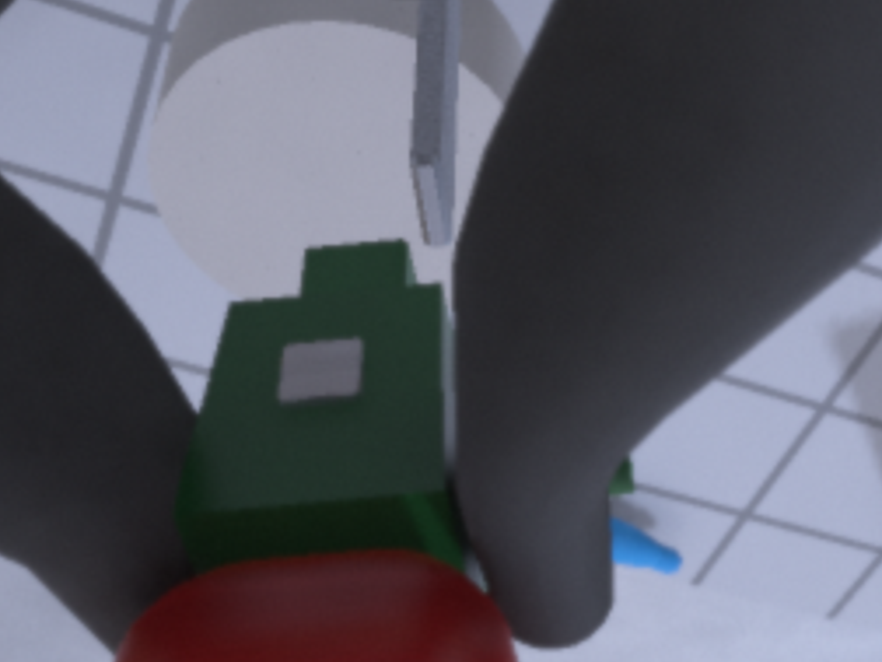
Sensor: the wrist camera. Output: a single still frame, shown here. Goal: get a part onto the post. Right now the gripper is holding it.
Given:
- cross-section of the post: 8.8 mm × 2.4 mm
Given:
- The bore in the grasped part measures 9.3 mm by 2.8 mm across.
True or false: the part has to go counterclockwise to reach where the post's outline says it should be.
False.

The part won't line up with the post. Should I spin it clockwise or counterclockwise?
Spin it 2.3° clockwise.

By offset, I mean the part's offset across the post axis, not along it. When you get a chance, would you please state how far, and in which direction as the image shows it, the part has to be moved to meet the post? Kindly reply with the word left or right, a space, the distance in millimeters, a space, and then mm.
right 3.5 mm

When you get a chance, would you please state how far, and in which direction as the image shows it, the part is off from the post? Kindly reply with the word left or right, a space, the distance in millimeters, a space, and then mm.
left 3.5 mm

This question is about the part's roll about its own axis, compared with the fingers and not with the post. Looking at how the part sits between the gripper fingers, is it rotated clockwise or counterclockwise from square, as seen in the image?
Counterclockwise

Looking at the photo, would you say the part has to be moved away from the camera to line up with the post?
Yes

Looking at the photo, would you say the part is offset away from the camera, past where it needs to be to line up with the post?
No

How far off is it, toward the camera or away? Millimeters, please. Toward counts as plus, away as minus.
+4.4 mm
